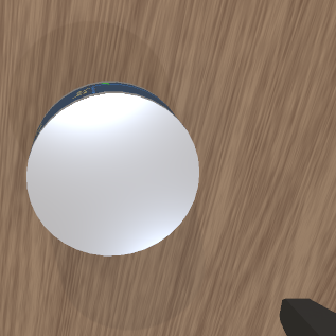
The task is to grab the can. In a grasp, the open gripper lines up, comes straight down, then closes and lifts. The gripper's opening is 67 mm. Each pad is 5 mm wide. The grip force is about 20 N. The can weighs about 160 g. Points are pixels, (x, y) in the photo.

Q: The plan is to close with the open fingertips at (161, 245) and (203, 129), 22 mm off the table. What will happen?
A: A finger catches its edge, and pushes it aside.
